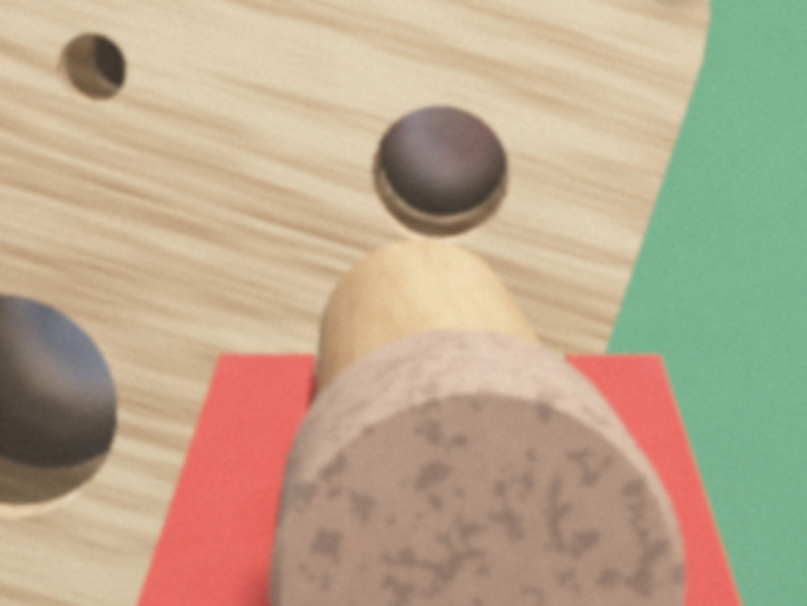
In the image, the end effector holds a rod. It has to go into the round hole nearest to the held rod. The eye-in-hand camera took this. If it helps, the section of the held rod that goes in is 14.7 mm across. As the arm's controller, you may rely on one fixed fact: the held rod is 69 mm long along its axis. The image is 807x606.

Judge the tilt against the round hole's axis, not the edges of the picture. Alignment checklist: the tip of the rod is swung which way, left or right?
left
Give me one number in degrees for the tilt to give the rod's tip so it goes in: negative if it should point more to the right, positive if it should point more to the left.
-4°
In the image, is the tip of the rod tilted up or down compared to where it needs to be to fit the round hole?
down
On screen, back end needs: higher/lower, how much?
Lower, 3°
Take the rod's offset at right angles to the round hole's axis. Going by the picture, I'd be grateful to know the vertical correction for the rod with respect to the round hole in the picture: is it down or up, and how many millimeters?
Up, 3.3 mm
